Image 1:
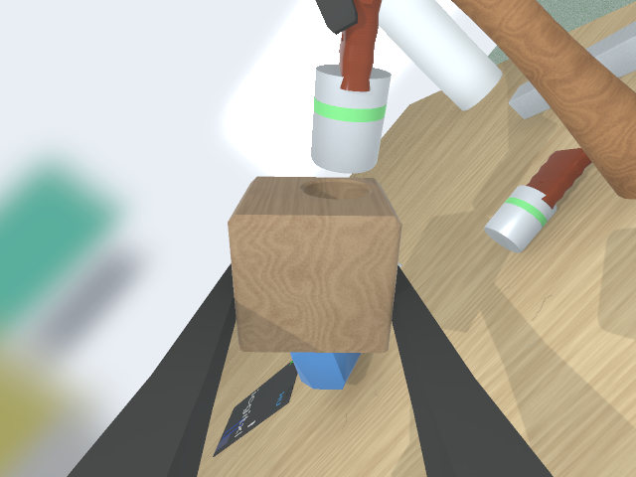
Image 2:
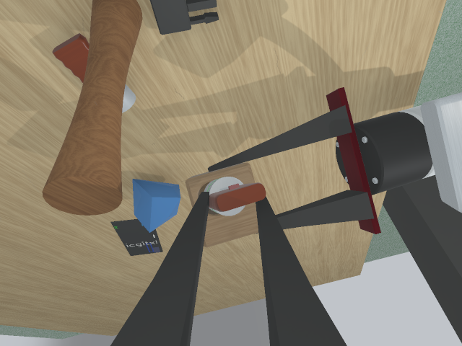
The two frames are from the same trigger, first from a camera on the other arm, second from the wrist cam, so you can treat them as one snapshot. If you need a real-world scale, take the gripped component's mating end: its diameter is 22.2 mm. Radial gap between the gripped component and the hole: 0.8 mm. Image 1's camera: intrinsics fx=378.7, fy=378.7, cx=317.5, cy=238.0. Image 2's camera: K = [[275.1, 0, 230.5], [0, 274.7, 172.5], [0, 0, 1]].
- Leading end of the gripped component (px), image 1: (343, 160)
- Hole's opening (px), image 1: (336, 188)
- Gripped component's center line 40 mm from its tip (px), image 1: (358, 24)
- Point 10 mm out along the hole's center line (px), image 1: (337, 160)
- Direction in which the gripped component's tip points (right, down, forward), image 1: [-0.07, 0.83, 0.55]
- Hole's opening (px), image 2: (214, 198)
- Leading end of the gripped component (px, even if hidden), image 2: (220, 195)
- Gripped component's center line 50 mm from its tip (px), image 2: (238, 196)
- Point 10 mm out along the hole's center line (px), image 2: (214, 199)
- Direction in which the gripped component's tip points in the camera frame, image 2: [-0.21, 0.07, 0.97]
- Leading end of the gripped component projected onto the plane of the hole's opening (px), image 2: (219, 193)
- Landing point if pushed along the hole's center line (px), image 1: (342, 191)
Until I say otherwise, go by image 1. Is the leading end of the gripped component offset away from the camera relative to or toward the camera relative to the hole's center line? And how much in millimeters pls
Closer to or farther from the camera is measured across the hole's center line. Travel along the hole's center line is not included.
Toward, 3.9 mm
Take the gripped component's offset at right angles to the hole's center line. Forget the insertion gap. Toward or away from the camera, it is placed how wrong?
Too much toward the camera
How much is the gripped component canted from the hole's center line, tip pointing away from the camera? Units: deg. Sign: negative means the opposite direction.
9
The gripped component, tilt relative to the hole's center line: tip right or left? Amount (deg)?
Left, 4°
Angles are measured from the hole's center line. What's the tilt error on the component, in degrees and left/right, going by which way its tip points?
4° left
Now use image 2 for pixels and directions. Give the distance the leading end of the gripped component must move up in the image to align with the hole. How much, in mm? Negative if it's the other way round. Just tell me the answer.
-2.9
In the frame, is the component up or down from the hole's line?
It's up from the line in the frame.
